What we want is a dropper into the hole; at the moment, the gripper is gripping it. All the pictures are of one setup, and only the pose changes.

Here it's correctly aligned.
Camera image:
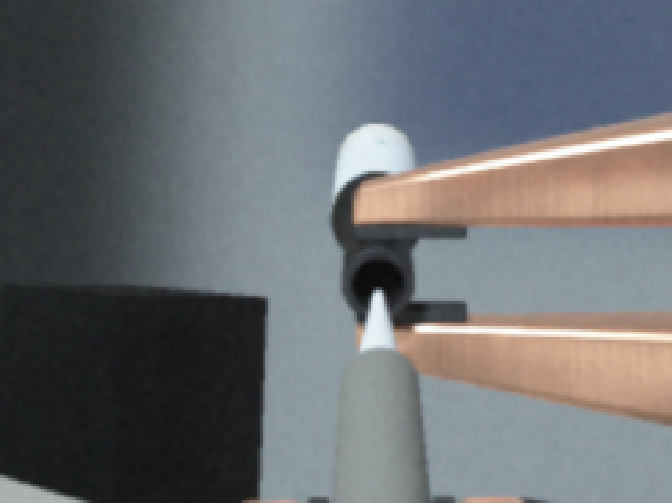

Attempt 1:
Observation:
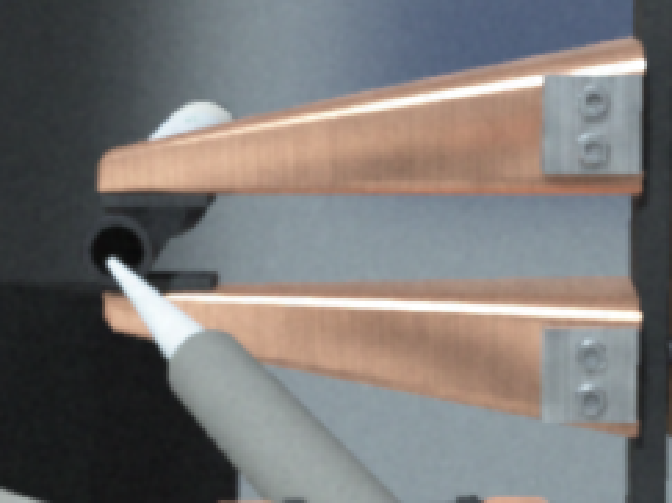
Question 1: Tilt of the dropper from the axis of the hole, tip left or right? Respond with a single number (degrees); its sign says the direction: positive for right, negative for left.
-23
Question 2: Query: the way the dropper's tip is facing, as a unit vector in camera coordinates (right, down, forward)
[-0.39, -0.25, 0.89]

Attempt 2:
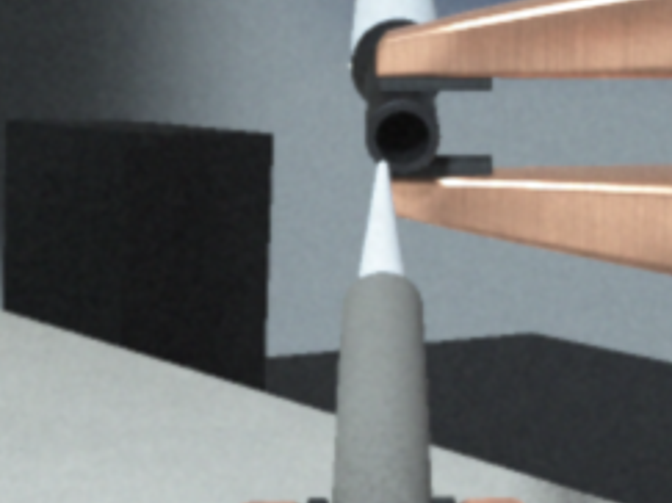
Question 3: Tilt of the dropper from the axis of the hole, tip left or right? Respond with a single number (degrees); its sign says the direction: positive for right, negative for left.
0
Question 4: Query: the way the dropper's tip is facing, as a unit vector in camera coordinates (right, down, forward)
[0.00, -0.40, 0.92]

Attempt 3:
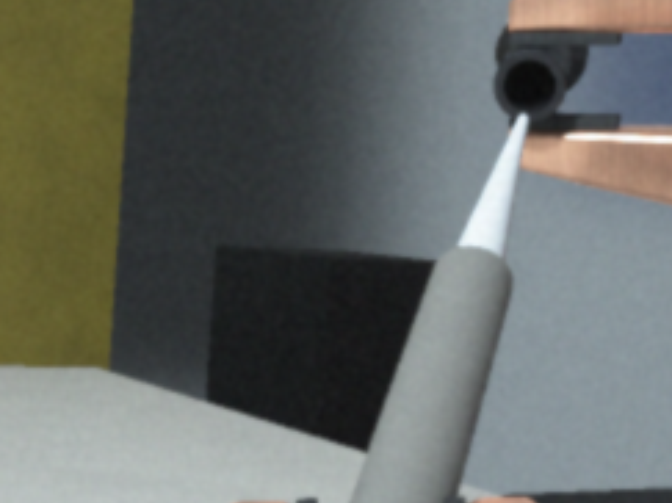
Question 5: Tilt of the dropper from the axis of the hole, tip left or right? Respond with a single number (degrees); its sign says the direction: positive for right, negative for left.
+5
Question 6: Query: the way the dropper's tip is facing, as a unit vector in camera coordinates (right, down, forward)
[0.20, -0.47, 0.86]
